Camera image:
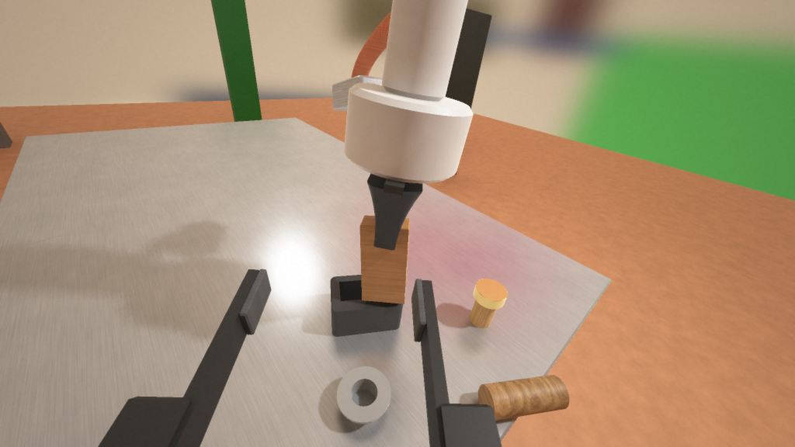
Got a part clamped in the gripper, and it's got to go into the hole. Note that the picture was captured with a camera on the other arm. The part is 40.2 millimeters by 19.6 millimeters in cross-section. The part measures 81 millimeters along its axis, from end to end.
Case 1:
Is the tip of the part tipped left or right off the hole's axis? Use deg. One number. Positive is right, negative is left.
4
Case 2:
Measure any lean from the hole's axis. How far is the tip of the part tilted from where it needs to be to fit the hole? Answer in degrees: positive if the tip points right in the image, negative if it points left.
+4°
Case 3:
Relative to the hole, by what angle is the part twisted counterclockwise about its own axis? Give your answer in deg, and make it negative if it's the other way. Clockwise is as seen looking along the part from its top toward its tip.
-18
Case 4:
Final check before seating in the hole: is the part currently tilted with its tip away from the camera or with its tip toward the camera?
It is tilted with its tip 5° toward the camera.
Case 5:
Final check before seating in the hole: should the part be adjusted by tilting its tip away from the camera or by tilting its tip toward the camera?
It should be adjusted by tilting its tip 5° away from the camera.
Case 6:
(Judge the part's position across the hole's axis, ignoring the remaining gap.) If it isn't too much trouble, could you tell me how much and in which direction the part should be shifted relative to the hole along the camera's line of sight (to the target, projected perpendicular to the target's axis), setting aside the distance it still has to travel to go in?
12 mm away from the camera
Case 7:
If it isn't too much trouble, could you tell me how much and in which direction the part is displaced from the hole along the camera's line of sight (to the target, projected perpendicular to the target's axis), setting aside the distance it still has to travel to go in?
12 mm toward the camera
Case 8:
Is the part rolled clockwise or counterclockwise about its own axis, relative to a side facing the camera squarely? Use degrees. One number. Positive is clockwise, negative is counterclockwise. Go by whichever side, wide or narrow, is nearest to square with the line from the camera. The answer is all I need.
7
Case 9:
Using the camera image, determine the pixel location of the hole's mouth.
[363, 289]
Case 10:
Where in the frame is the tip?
[384, 295]
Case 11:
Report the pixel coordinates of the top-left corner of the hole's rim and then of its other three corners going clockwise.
[339, 281], [384, 278], [388, 296], [340, 301]
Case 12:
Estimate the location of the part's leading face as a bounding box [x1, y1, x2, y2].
[362, 287, 404, 304]
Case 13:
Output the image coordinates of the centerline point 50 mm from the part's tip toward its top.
[385, 252]
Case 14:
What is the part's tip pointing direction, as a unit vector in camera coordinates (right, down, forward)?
[-0.03, 0.89, 0.46]
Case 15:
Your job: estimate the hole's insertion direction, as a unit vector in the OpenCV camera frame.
[-0.10, 0.84, 0.53]
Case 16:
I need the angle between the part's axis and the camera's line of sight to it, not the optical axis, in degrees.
48°
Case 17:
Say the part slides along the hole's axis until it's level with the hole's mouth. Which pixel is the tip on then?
[384, 299]
